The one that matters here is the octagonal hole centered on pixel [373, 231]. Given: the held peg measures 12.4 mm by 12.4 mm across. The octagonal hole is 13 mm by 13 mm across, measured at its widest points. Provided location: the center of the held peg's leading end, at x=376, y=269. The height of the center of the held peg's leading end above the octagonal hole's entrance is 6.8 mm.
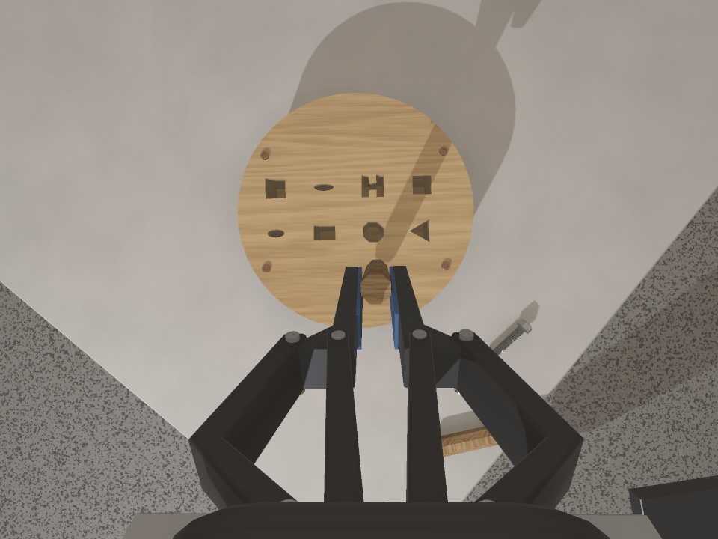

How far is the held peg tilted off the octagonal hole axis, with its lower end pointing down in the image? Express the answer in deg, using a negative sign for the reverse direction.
-7
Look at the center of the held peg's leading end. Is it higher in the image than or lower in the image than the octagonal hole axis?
lower
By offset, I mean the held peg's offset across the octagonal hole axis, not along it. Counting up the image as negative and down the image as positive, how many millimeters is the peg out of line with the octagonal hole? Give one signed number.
+23.7 mm
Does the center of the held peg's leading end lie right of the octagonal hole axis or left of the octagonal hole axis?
right
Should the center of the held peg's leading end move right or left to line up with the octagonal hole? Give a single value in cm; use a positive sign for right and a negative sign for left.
-0.21
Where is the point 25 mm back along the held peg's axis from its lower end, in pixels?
x=376, y=274
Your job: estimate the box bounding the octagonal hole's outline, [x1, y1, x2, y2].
[362, 221, 384, 242]
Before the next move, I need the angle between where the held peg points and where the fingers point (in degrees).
19
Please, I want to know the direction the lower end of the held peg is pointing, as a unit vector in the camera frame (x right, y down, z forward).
[0.05, -0.10, 0.99]
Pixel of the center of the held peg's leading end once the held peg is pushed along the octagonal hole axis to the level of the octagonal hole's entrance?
x=376, y=269
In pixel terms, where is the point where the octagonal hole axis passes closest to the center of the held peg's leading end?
x=373, y=230
